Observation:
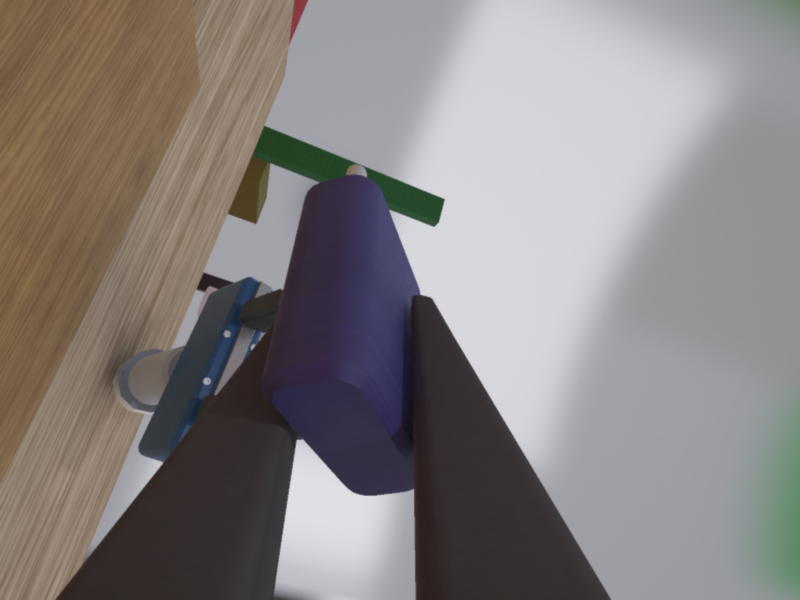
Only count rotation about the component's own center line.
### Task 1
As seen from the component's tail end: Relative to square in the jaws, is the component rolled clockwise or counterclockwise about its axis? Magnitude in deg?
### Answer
Counterclockwise, 18.4°
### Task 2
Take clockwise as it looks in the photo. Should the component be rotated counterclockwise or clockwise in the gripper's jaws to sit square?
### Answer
Clockwise
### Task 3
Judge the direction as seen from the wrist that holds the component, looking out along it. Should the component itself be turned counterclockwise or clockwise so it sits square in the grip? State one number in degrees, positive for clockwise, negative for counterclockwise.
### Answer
18.4
